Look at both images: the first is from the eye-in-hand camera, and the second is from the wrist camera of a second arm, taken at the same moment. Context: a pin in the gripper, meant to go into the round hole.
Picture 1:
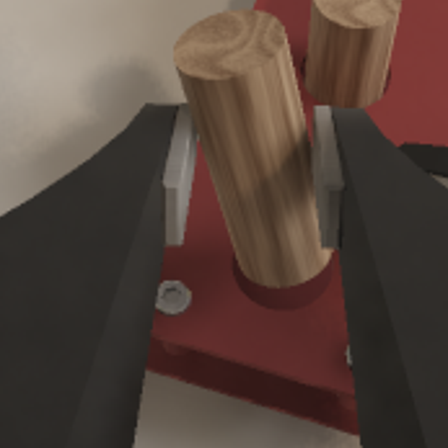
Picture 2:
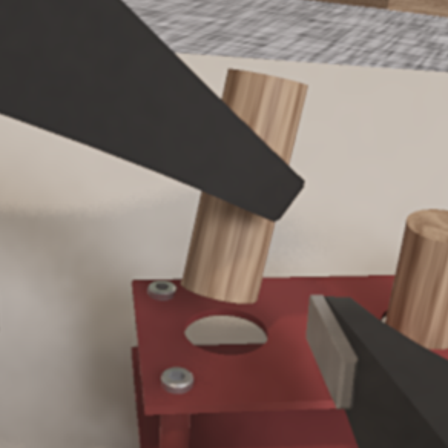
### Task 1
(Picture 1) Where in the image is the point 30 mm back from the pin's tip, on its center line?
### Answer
(240, 83)

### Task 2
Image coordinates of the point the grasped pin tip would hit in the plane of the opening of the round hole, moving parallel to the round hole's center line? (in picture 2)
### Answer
(215, 333)

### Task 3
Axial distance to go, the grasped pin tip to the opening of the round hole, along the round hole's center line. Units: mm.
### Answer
8.7 mm

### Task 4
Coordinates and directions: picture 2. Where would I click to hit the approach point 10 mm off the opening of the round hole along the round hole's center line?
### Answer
(230, 282)

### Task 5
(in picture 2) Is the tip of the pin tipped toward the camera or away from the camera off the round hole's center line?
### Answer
Toward

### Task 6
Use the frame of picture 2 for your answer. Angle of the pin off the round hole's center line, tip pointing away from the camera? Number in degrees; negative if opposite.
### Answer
-19

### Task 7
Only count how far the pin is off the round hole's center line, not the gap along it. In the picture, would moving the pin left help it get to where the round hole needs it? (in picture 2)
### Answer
No

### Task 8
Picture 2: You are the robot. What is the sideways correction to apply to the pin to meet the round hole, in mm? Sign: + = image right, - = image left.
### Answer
+1.8 mm

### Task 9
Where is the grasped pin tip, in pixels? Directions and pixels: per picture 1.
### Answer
(285, 250)

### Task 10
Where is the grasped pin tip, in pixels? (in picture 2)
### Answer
(218, 291)

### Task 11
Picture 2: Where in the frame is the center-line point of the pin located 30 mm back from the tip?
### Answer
(259, 115)

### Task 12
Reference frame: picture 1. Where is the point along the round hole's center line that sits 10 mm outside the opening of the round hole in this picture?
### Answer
(285, 232)

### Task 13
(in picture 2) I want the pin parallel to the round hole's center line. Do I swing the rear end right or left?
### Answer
Left

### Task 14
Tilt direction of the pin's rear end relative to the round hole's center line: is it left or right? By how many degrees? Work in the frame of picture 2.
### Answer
Right, 8 degrees

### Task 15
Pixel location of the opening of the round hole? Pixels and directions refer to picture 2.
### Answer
(226, 330)

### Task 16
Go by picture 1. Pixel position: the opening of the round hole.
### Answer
(282, 262)

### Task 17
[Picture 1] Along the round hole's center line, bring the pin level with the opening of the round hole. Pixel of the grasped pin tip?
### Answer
(283, 275)
